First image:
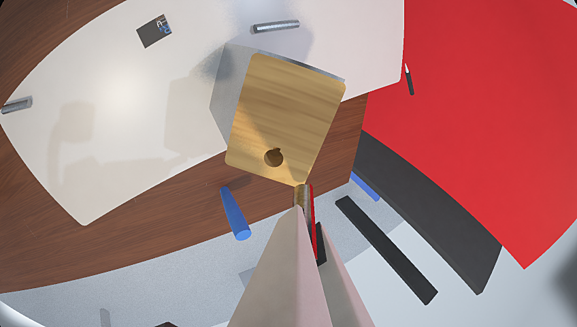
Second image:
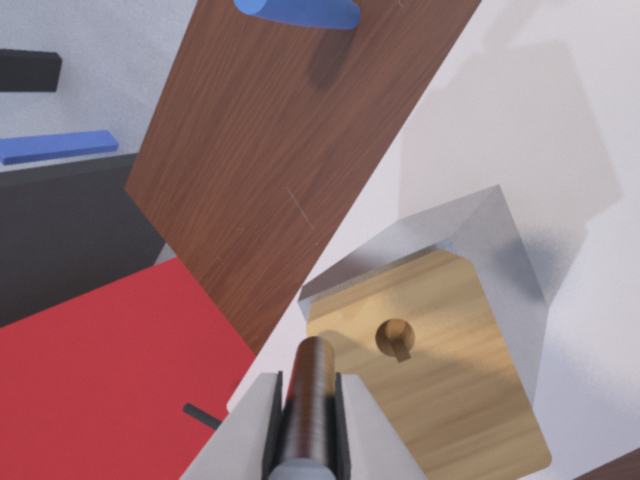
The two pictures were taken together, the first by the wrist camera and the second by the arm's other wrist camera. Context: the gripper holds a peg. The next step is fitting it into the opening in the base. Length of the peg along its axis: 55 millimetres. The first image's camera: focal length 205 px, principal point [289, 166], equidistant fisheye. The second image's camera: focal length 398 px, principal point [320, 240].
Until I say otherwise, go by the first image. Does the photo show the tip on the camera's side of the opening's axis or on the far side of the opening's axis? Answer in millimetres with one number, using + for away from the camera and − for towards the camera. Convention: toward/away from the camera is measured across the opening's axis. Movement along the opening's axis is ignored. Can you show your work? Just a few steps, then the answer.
The first image: tip at [302, 191], opening at [273, 158]
The second image: tip at [315, 354], opening at [395, 337]
Let g be the gap along the axis, d the offset away from the first image's camera, and s the offset to the right in the first image
s ≈ 20.6 mm
In the first image it looks 14.7 mm out along the axis: 0.45 g + 0.88 d - 0.16 s = 14.7
In the second image it looks -5.1 mm out along the axis: 0.36 g - 0.92 d + 0.17 s = -5.1
Solving: g = 12.3 mm, d = 14.2 mm
Answer: 14.2

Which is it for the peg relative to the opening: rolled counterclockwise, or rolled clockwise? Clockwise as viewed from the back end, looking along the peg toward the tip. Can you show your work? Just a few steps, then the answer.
Across its tip, its midline runs from [294, 197] to [310, 185]
Matched to the opening, that would run from [298, 199] to [306, 183]
So it's rolled about 26° clockwise
Answer: clockwise
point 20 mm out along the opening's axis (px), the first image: [269, 174]
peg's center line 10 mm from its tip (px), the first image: [302, 201]
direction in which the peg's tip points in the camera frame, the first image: [0.06, -0.47, 0.88]
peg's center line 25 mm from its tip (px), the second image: [311, 396]
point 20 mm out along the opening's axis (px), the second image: [407, 363]
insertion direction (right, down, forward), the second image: [0.02, -0.09, 1.00]
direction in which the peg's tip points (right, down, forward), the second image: [0.02, -0.09, 1.00]
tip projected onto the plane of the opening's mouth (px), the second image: [316, 340]
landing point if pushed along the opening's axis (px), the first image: [302, 181]
